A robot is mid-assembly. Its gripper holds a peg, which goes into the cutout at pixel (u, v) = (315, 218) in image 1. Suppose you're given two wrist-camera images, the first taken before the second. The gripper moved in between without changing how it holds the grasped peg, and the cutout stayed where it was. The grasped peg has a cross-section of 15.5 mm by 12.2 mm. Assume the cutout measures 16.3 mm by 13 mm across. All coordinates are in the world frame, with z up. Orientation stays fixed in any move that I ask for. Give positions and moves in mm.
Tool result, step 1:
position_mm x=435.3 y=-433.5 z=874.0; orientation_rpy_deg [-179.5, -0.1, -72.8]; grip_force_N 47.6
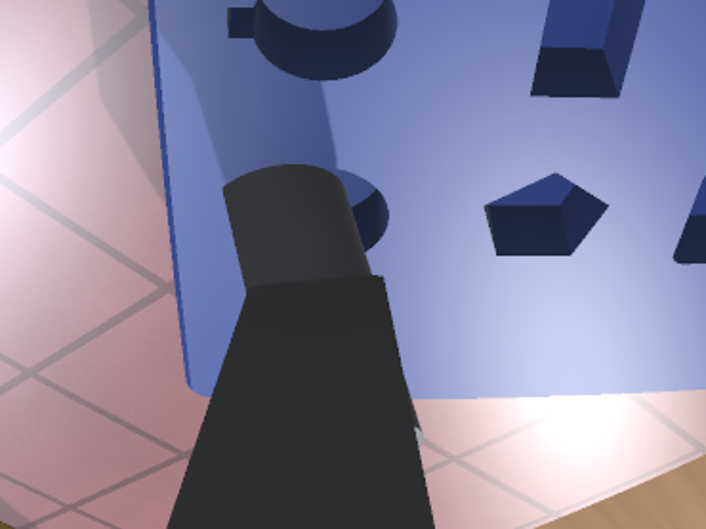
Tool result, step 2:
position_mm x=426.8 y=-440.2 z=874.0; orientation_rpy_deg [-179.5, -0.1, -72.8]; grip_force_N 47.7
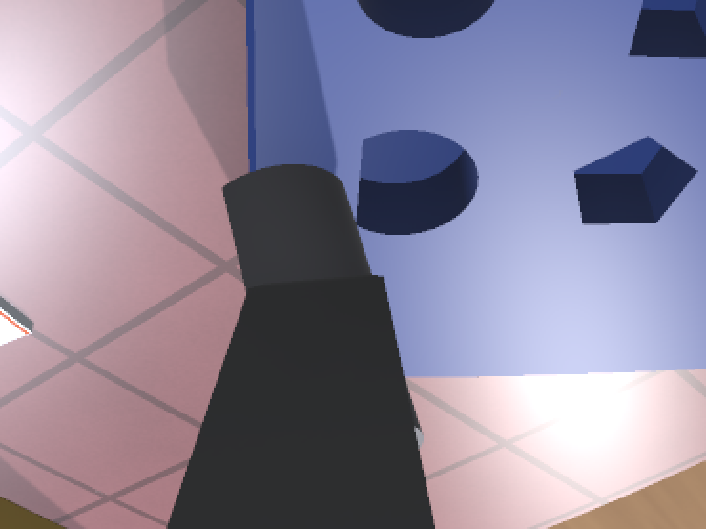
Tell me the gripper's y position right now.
-440.2

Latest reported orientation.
[-179.5, -0.1, -72.8]

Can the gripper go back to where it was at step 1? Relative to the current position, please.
x=8.5 y=6.7 z=0.0

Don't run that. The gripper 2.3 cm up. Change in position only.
x=0.0 y=0.0 z=23.0
